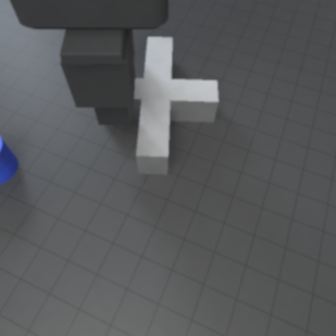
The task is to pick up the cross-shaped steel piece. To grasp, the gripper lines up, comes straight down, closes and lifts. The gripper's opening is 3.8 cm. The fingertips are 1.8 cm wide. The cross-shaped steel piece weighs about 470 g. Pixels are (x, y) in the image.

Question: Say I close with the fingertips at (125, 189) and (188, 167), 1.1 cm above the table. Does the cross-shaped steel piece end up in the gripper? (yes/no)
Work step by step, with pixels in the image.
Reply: Way in: clear.
The fingers overlap it by 1.0 cm from their tips.
They only catch its edge, so the first finger pushes it aside.
Answer: no
